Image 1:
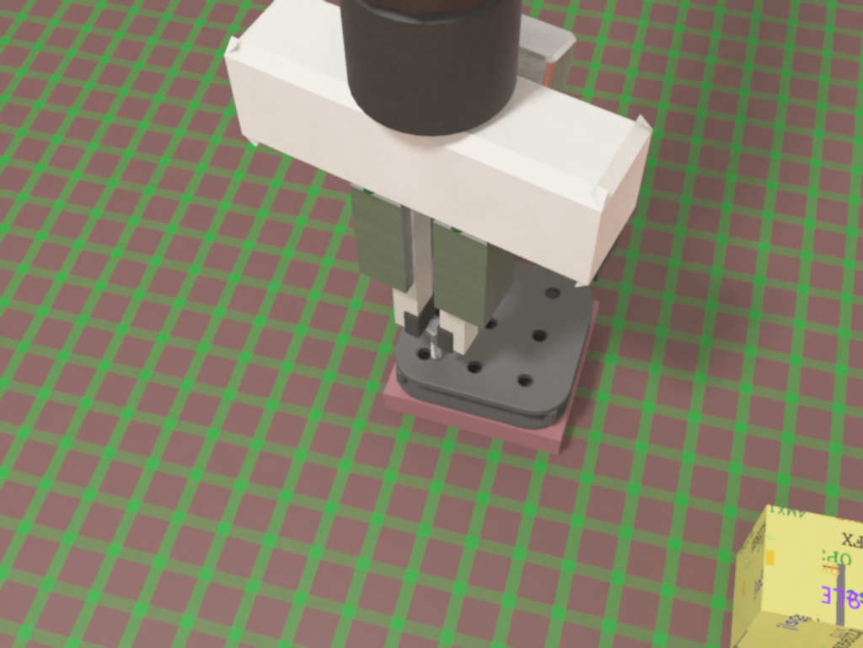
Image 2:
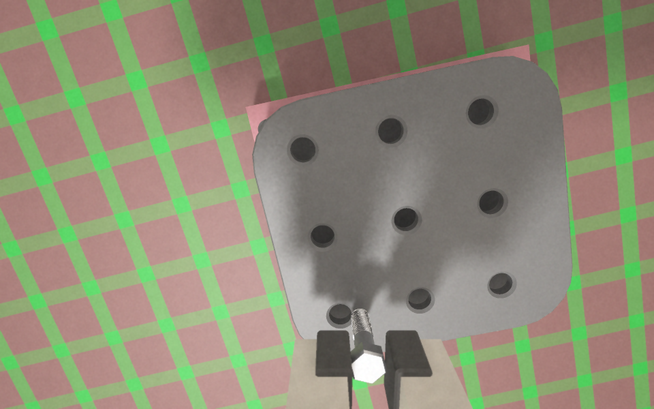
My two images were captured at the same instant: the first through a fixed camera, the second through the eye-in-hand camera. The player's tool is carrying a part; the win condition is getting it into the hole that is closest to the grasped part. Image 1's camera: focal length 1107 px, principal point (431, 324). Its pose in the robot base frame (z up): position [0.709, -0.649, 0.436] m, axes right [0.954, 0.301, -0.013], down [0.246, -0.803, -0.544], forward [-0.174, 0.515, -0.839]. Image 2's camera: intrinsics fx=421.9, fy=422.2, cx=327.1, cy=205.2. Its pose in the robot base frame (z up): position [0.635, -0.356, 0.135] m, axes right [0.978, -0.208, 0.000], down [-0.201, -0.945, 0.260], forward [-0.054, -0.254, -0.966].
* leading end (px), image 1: (436, 354)
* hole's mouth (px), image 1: (424, 352)
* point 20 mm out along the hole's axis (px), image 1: (423, 327)
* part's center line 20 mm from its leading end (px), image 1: (436, 329)
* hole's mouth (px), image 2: (340, 315)
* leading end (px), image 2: (359, 316)
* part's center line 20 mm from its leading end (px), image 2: (367, 361)
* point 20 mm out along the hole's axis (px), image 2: (343, 360)
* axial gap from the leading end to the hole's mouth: 0.0017 m
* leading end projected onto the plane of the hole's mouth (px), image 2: (359, 313)
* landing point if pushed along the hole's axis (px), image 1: (436, 356)

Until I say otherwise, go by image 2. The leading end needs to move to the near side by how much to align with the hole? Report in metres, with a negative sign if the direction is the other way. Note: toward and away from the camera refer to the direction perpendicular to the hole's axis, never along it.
-0.0003

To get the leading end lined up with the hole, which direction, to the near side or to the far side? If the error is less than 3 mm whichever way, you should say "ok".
ok

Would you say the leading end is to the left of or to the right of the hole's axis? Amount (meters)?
right, 0.0053 m

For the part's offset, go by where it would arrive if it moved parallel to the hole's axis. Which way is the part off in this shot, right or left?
It's off to the right.
